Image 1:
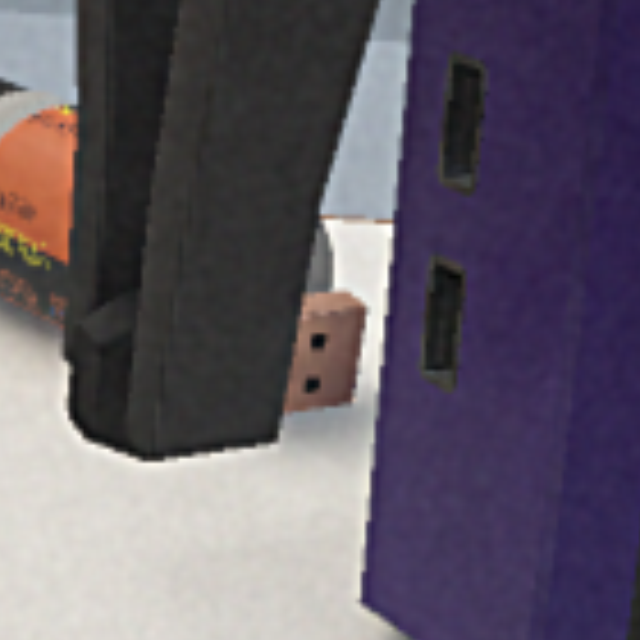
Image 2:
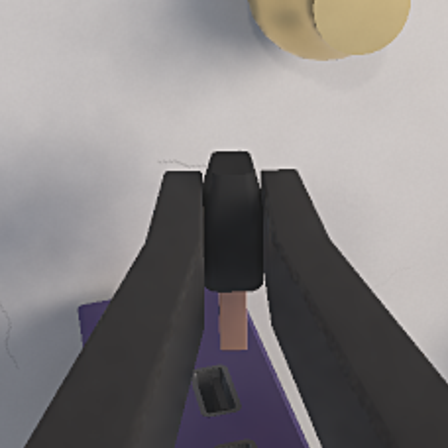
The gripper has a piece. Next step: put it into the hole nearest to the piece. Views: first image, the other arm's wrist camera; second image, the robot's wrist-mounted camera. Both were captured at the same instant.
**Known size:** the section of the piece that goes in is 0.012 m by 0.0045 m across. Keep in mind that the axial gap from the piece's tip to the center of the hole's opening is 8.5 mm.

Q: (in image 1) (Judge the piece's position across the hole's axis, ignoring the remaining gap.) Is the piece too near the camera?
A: No
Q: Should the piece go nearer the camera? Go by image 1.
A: Yes
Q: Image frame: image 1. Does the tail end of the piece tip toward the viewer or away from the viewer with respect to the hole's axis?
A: away
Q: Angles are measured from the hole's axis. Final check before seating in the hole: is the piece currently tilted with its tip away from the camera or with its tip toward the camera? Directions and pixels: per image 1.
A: It is tilted with its tip 5.1° toward the camera.
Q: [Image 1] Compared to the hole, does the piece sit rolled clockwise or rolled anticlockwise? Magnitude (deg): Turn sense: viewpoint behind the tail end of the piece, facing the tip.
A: 10.0 deg clockwise
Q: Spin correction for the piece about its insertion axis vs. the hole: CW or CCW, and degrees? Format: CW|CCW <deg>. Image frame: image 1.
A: CCW 10.0
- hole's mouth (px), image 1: (442, 323)
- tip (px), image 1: (351, 346)
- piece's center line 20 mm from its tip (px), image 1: (185, 369)
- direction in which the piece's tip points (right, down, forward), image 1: [0.87, -0.15, 0.46]
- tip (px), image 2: (232, 333)
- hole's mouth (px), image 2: (214, 390)
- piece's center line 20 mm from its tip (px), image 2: (231, 227)
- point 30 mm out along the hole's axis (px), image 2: (199, 235)
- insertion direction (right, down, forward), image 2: [0.09, 0.94, 0.32]
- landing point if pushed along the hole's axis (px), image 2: (236, 375)
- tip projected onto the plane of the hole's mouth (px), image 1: (415, 338)
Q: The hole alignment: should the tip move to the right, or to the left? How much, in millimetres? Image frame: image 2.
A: 4.0 mm left
